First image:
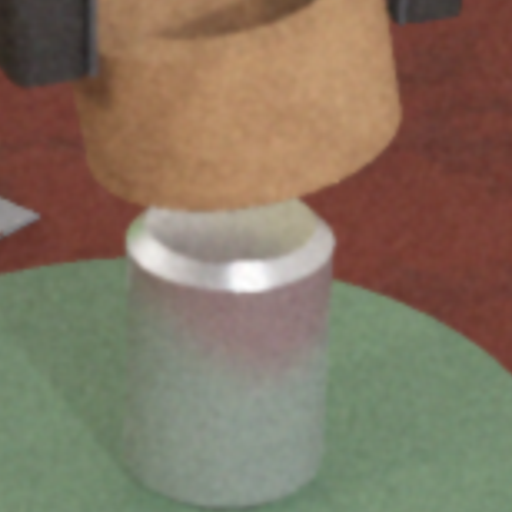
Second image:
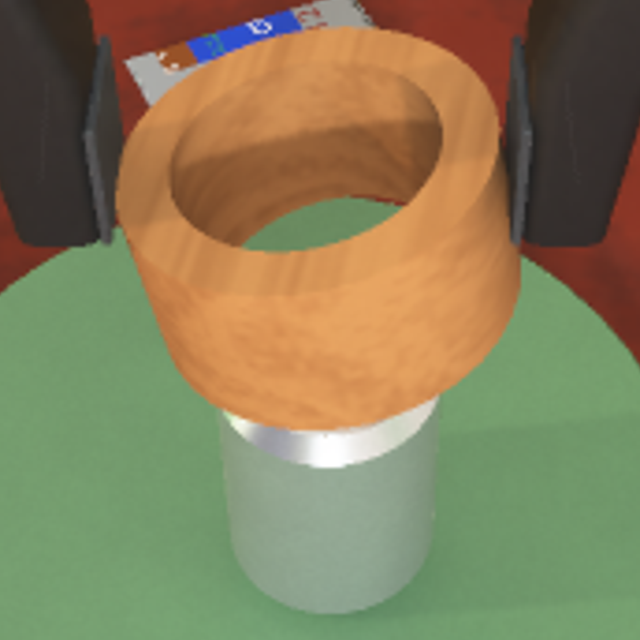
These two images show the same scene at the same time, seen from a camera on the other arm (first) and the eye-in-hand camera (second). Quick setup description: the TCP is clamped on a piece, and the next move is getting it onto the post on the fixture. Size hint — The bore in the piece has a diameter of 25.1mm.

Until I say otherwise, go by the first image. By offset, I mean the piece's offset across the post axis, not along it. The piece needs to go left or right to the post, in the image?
Left

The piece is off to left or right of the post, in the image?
Right

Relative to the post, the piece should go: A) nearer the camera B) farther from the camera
A

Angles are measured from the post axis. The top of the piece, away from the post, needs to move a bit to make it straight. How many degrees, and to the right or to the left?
10° to the right
